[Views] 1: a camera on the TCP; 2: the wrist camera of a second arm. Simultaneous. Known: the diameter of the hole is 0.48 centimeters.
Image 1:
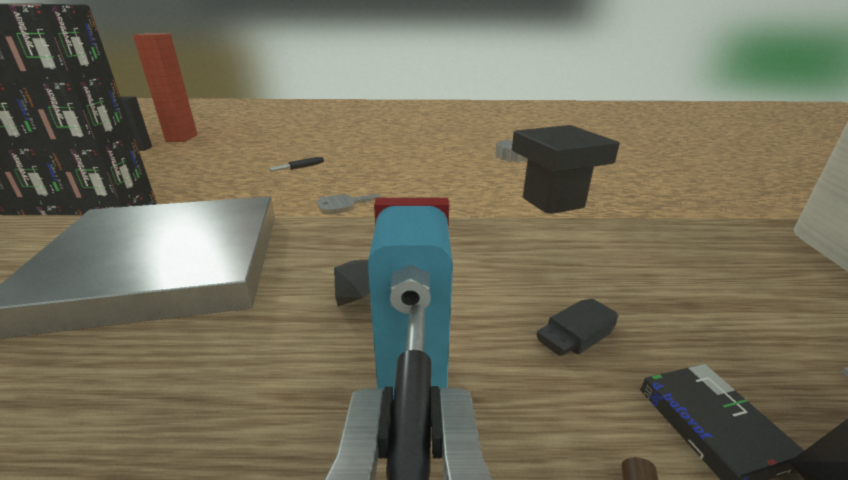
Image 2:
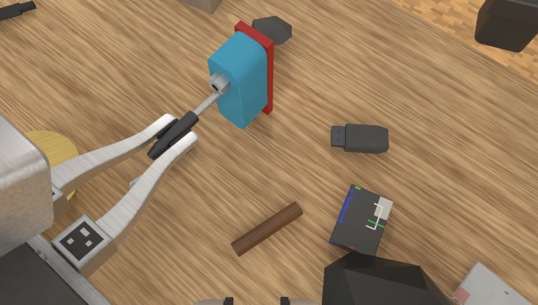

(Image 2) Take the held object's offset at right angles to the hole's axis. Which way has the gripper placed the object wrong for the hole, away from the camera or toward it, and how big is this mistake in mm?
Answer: Away from the camera, 2.3 mm.
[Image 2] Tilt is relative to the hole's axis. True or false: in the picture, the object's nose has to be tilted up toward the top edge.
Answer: True
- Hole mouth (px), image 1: [410, 297]
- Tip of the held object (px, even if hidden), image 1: [417, 309]
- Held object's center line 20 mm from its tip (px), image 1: [413, 369]
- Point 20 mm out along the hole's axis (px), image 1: [408, 357]
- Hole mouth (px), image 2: [215, 87]
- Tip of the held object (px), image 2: [218, 93]
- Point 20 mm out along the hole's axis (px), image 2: [189, 113]
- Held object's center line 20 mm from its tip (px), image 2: [191, 118]
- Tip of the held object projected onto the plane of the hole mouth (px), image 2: [218, 92]
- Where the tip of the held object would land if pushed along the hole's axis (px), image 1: [417, 308]
